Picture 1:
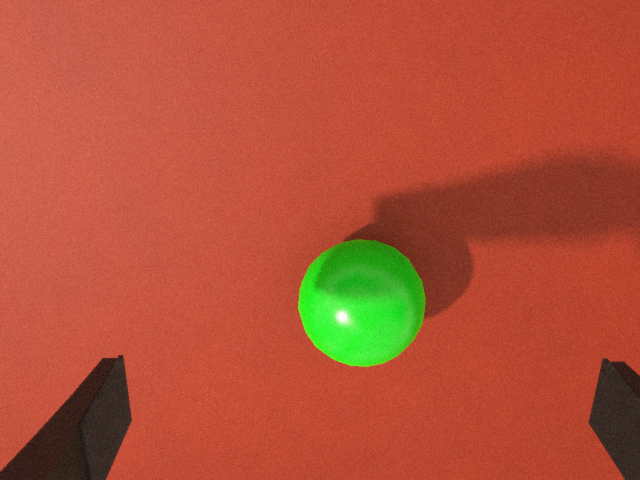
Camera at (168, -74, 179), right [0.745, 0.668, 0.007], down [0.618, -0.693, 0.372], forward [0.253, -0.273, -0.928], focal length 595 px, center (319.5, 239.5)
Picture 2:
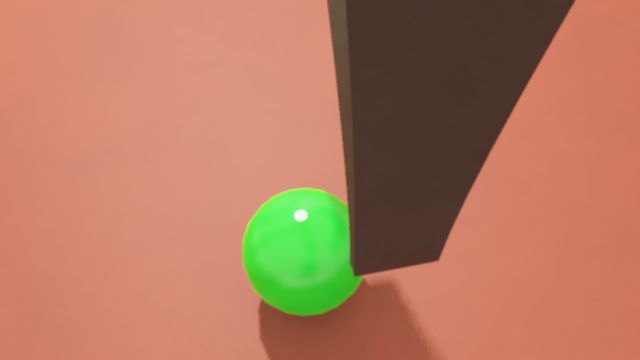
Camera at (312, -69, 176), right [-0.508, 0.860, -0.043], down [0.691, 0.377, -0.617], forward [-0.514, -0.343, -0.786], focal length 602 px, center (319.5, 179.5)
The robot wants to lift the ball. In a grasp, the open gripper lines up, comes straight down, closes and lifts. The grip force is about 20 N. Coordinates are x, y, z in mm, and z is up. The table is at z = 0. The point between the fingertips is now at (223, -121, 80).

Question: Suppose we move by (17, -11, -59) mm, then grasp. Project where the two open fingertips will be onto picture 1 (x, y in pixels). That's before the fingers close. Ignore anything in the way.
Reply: (209, 325) and (515, 327)

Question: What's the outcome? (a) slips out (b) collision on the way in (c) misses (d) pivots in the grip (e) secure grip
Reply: e
